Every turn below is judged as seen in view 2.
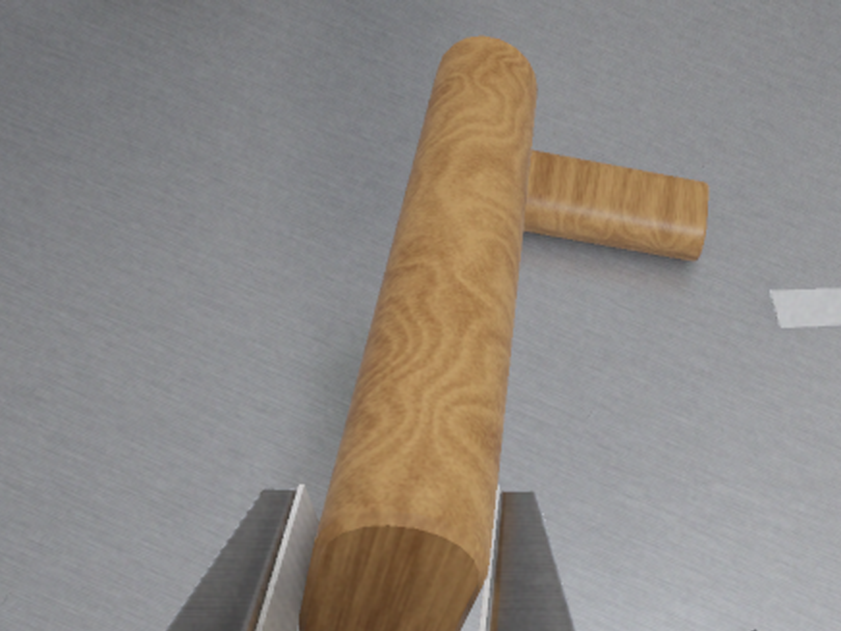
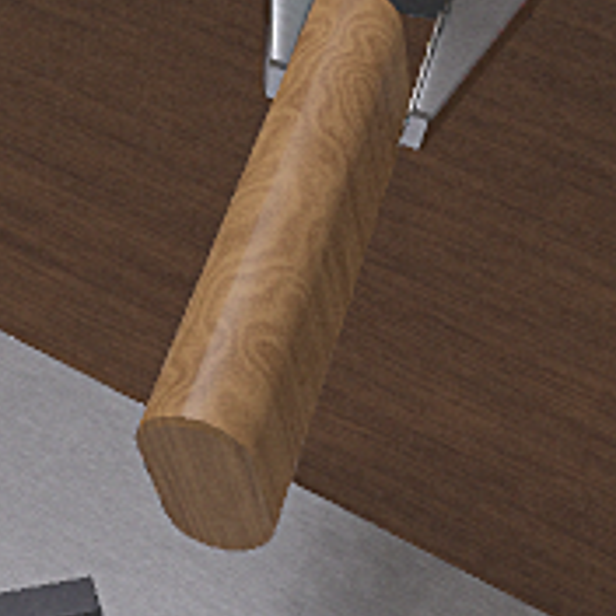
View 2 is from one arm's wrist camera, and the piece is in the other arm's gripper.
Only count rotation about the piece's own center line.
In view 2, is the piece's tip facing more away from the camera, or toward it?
toward
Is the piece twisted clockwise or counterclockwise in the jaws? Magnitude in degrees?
counterclockwise, 20 degrees
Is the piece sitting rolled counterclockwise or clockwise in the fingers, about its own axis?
counterclockwise
